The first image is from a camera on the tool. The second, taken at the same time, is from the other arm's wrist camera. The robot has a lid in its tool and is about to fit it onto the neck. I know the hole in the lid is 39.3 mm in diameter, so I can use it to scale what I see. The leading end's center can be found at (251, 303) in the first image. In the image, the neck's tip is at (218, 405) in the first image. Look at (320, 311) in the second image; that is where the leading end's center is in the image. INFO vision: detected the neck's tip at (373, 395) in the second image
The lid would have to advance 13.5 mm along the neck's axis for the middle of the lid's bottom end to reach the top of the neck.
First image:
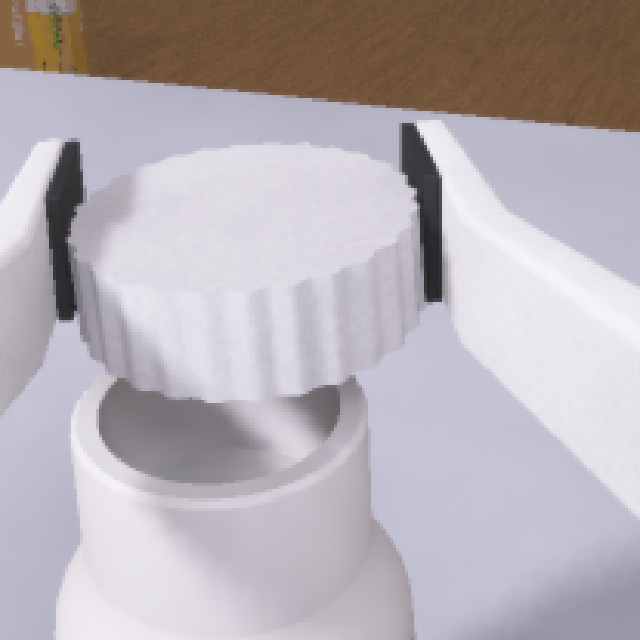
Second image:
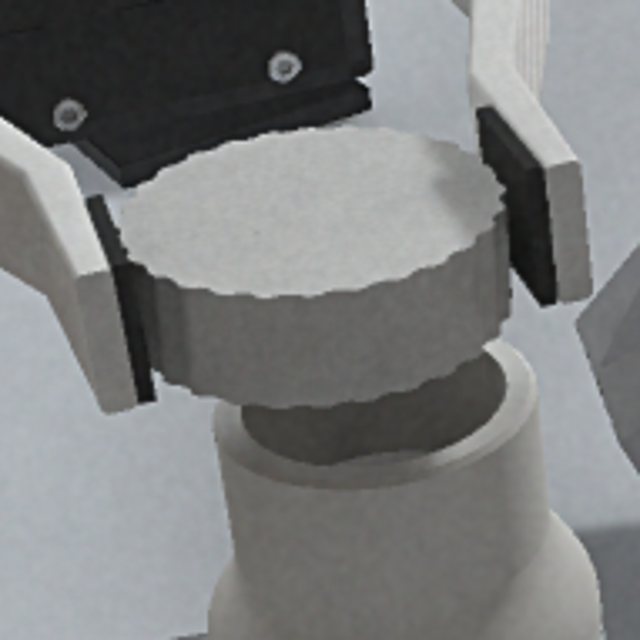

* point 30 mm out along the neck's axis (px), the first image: (202, 193)
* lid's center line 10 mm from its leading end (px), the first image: (244, 232)
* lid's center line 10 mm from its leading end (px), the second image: (312, 233)
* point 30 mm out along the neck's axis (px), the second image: (342, 165)
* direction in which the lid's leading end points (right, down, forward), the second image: [0.09, 0.89, 0.45]
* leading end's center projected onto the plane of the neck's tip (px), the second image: (335, 412)
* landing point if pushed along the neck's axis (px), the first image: (257, 394)
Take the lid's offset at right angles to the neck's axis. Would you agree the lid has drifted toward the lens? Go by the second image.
Yes
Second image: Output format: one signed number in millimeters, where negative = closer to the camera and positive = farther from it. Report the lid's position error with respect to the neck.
-3
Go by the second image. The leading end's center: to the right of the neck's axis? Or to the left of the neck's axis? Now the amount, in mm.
5 mm left
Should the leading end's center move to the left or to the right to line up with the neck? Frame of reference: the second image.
right
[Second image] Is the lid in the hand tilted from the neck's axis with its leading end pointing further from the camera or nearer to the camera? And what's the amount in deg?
0 degrees
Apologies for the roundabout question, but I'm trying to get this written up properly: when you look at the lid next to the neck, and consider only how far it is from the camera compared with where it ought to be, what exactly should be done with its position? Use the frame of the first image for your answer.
Move it closer to the camera
